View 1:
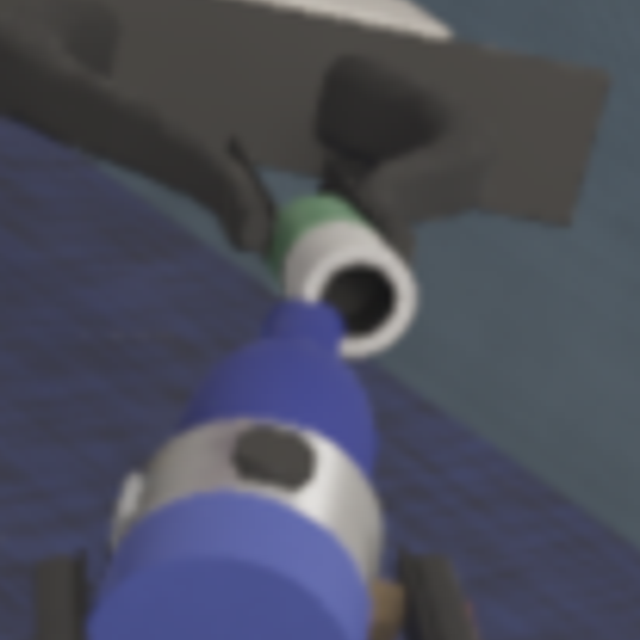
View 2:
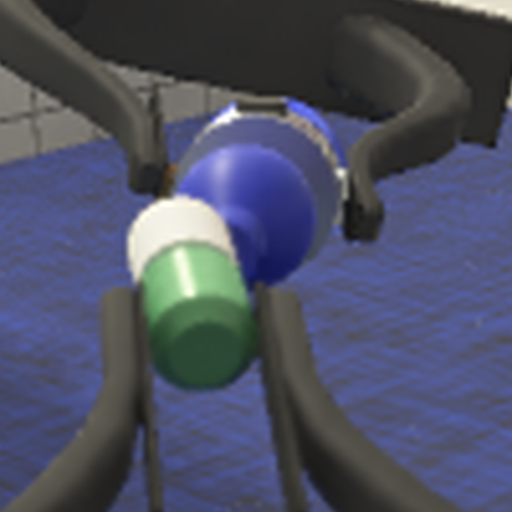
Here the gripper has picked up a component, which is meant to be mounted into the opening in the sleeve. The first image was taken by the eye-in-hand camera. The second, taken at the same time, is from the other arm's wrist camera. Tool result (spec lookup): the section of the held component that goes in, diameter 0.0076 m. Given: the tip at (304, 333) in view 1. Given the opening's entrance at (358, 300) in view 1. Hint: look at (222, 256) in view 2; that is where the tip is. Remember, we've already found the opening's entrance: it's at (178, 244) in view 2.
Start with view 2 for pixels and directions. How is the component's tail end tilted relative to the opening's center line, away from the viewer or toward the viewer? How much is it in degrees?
17.5 degrees away
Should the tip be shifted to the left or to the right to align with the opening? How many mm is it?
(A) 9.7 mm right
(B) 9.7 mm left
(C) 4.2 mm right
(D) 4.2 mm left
D
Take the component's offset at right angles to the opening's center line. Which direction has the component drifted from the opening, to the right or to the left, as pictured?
It has drifted to the right.
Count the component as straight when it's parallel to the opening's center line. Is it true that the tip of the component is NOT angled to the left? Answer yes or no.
no
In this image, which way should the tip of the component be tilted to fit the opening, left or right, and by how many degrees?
Right, 9.4 degrees
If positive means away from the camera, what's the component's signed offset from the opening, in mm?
+4.6 mm
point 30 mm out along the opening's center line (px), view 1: (433, 390)
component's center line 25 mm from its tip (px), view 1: (271, 461)
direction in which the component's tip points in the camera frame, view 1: [0.17, -0.52, 0.83]
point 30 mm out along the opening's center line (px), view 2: (150, 135)
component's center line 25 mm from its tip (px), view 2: (245, 215)
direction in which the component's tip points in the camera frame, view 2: [-0.16, 0.23, -0.96]
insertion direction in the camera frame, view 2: [0.08, 0.47, -0.88]
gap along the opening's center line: 3.6 mm
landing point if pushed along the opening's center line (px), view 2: (227, 271)
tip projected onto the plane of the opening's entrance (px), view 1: (296, 323)
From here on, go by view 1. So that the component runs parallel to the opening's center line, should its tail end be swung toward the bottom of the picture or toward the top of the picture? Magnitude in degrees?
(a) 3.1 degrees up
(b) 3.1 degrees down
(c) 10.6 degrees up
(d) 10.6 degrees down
c
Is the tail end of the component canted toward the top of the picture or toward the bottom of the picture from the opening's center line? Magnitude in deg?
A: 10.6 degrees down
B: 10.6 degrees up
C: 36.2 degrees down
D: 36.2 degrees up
A
